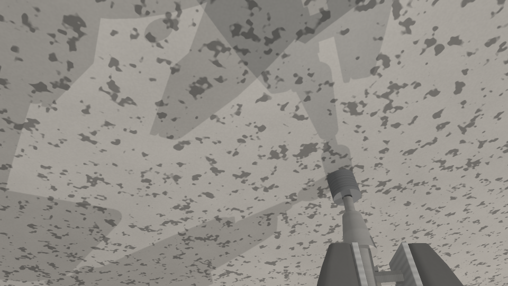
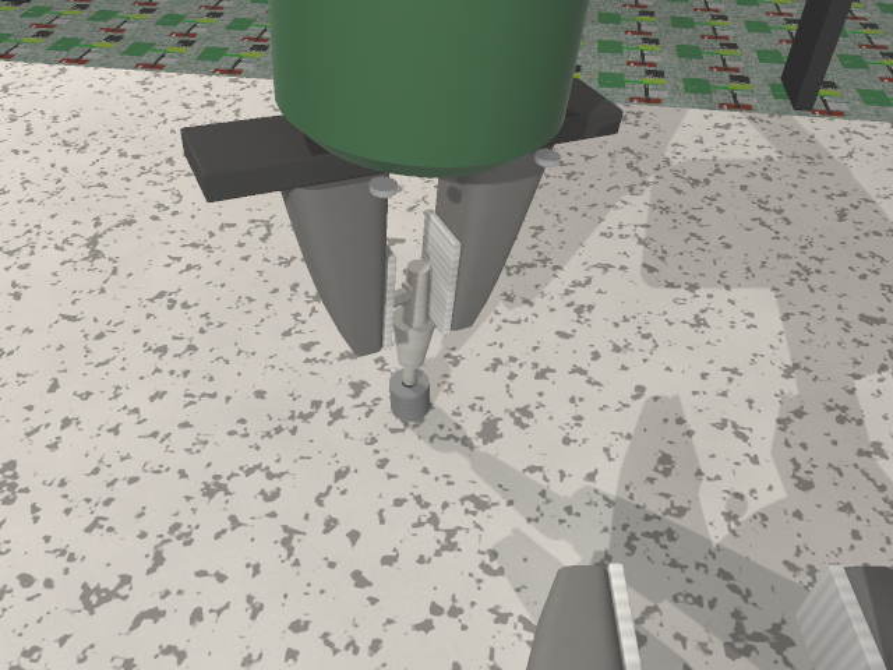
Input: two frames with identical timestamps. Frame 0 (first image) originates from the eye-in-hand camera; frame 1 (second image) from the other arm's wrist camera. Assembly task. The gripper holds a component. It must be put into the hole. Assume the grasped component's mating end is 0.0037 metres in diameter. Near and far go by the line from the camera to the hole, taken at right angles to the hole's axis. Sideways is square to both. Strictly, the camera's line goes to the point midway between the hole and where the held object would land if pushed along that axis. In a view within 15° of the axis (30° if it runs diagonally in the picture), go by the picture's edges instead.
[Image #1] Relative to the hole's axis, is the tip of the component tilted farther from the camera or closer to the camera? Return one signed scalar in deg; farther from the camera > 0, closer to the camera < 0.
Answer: 3
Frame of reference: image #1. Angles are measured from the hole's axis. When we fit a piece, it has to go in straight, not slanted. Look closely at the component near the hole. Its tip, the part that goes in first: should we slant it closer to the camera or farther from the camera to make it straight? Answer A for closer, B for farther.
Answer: A
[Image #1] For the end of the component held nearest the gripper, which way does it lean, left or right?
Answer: left
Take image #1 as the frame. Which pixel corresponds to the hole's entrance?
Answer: (347, 197)
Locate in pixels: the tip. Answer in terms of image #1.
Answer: (347, 198)
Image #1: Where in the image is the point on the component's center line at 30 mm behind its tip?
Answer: (365, 273)
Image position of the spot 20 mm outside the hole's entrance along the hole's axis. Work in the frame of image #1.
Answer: (363, 244)
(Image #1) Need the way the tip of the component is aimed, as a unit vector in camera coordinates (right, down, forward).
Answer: [0.01, -0.69, 0.73]
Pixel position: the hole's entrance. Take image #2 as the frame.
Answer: (409, 382)
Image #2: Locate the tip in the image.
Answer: (409, 380)
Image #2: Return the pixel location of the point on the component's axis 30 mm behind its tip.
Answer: (416, 296)
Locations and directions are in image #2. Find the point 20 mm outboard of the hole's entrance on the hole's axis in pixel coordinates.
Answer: (406, 329)
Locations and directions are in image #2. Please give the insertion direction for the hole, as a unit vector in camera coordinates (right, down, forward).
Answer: [0.00, 0.72, 0.69]
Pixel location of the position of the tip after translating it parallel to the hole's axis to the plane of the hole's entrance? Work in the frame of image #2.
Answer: (409, 382)
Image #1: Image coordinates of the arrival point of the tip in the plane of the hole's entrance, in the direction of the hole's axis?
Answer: (347, 197)
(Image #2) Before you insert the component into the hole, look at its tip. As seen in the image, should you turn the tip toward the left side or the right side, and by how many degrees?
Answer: The right side, 5 degrees
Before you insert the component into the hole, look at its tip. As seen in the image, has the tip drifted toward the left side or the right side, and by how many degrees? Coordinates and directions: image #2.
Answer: The left side, 5 degrees
